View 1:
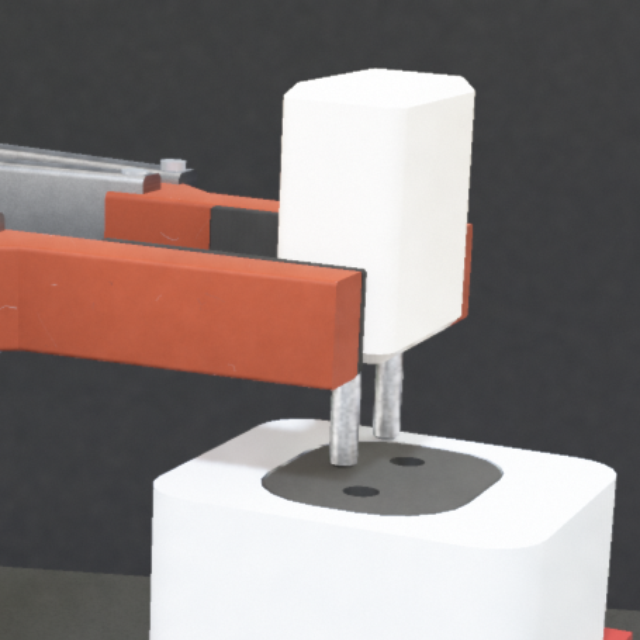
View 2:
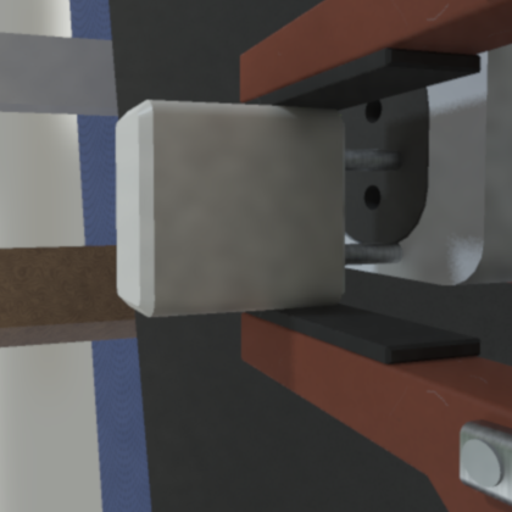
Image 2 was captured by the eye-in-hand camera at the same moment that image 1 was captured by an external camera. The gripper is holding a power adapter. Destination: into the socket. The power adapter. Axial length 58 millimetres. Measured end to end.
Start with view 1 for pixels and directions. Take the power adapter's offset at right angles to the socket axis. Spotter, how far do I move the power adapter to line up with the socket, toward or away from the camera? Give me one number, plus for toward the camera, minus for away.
+13.5 mm

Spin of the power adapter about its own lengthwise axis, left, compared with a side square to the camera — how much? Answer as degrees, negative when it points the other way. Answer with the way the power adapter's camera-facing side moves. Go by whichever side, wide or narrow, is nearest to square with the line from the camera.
20.1

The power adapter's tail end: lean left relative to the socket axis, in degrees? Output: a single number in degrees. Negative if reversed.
0.0

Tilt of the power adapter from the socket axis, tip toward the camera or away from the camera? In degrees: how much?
0.0°

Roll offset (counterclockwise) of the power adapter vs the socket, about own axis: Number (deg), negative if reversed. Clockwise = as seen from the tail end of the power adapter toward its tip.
1.2

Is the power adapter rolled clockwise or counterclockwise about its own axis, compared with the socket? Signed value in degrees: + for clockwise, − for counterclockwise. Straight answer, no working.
-1.2
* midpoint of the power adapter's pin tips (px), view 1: (364,450)
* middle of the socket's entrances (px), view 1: (384,476)
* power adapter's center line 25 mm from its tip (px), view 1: (372,294)
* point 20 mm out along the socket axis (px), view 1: (391,347)
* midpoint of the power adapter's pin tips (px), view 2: (397,206)
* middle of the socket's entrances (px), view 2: (372,154)
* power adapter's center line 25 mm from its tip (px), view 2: (289,207)
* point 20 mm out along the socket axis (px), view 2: (291,152)
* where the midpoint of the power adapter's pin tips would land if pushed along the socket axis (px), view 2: (397,206)
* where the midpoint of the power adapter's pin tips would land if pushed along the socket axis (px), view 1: (364,451)
